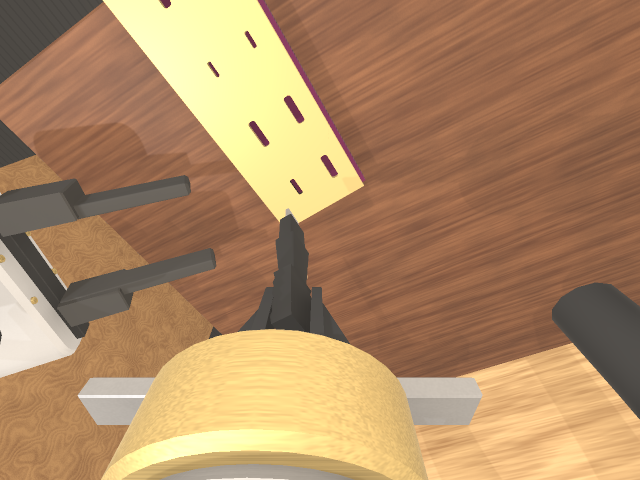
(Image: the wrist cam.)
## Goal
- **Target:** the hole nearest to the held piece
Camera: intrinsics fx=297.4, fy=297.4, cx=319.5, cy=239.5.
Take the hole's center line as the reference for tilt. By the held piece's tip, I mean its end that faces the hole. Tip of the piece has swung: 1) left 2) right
1
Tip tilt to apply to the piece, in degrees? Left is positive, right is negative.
-3°
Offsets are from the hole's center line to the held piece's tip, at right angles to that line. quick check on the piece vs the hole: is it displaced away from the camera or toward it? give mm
toward the camera, 2.4 mm
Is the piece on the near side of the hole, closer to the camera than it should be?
Yes
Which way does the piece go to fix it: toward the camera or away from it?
Away from the camera, 2.4 mm.
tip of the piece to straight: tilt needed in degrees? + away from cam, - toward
-3°
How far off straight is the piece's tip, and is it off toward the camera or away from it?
3°, away from the camera
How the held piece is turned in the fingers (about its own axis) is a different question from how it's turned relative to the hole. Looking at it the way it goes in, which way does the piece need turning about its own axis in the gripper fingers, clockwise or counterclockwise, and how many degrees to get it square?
29° clockwise
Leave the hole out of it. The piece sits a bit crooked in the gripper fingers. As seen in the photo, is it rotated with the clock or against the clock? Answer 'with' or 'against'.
against
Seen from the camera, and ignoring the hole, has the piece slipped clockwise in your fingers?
No
